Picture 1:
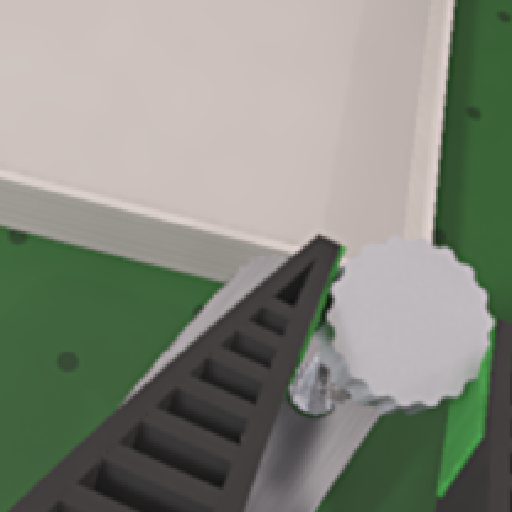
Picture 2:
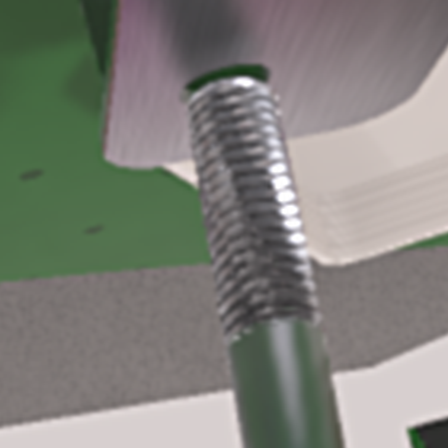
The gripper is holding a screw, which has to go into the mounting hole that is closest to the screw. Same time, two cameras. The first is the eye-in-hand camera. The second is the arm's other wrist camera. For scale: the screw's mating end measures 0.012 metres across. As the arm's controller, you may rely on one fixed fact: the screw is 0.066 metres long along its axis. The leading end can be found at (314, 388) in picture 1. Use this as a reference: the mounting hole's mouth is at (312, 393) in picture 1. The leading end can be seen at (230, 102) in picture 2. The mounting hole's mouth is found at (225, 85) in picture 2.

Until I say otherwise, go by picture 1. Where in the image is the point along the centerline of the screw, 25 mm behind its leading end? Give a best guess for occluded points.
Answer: (344, 367)
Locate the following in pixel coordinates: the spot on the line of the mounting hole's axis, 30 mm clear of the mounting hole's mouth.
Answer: (347, 334)
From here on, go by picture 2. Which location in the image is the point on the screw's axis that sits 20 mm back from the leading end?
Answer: (256, 239)
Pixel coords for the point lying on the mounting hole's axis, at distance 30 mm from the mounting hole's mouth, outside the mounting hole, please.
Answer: (289, 305)
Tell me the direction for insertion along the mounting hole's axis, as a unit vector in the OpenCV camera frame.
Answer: [-0.26, -0.96, 0.10]
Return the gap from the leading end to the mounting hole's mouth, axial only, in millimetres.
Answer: 2.5
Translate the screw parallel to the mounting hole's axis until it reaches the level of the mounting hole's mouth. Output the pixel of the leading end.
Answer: (225, 85)
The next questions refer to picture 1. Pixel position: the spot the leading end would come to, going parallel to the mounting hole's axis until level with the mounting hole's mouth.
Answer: (312, 393)
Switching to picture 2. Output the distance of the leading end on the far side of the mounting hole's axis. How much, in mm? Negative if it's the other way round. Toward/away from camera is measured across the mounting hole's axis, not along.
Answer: 0.0
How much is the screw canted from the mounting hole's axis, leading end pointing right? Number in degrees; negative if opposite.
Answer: 5
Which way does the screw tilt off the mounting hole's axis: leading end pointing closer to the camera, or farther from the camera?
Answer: Farther
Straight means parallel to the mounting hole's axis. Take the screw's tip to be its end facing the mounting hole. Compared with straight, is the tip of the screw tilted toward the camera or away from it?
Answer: The tip is tilted 13° away from the camera.
